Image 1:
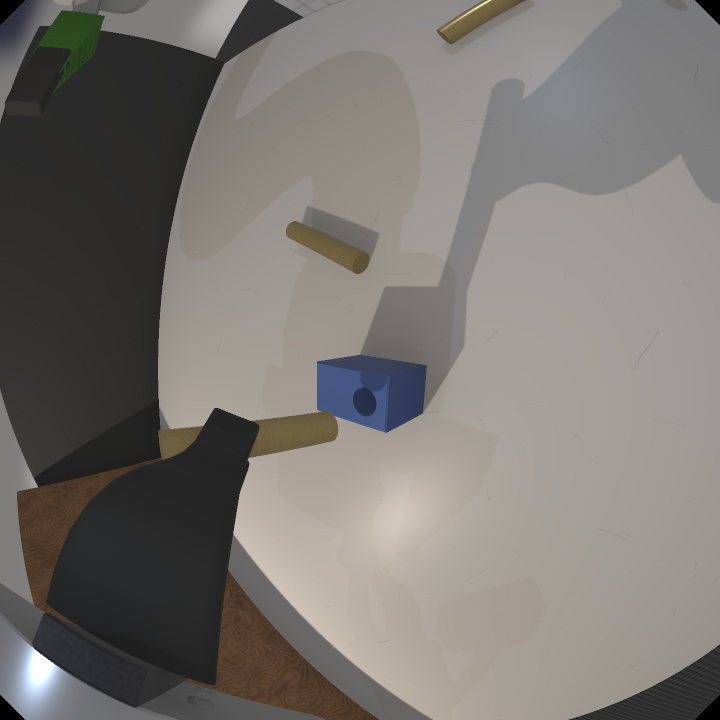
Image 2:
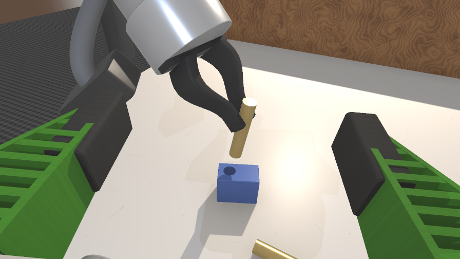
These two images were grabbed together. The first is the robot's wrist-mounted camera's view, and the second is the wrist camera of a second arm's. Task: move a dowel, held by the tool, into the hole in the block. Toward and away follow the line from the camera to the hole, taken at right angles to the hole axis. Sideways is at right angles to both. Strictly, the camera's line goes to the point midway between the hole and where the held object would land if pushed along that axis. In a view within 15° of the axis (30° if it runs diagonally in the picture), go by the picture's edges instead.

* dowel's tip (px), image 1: [328, 426]
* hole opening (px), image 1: [364, 402]
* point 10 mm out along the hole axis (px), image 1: [350, 406]
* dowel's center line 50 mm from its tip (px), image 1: [218, 443]
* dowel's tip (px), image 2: [235, 153]
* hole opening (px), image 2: [229, 170]
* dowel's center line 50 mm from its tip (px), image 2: [245, 119]
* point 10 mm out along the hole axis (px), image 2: [229, 164]
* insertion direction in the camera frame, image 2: [-0.03, 0.80, 0.60]
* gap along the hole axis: 18 mm
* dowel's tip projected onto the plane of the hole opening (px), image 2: [234, 165]
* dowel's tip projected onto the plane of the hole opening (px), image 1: [355, 416]
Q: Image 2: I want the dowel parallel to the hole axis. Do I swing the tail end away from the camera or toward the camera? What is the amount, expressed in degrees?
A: away, 4.6 degrees
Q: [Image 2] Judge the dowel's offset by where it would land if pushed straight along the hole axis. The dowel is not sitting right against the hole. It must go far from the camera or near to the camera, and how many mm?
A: Near to the camera, by 8 mm.
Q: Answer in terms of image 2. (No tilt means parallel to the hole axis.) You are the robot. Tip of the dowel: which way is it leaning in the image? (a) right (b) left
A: b
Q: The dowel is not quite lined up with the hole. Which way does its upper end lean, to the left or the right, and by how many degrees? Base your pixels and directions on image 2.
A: To the right, 8.4°
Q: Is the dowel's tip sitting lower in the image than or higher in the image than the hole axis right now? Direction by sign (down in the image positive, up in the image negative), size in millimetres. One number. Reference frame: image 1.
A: 5
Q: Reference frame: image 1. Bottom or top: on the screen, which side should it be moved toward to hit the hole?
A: top
